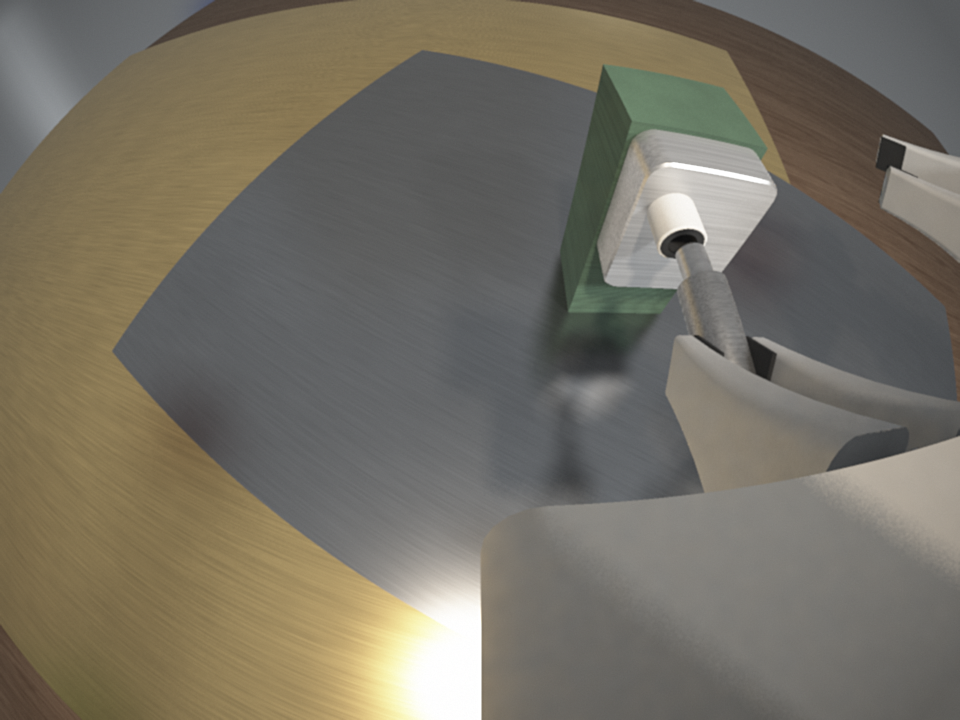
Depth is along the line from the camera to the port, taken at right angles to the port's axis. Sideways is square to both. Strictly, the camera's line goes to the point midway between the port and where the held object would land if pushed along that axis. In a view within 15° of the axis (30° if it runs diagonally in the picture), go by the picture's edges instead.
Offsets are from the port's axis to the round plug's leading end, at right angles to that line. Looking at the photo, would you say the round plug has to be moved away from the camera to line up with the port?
Yes
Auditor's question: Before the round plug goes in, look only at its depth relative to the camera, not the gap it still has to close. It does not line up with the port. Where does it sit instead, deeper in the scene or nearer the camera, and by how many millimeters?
Nearer the camera, 2.5 mm
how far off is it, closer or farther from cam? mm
closer, 2.5 mm
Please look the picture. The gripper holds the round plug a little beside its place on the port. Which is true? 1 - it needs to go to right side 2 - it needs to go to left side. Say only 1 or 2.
2
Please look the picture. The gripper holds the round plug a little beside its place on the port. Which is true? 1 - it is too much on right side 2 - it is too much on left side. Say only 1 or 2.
1
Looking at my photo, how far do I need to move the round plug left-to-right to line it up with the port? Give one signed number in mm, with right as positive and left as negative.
-1.6 mm
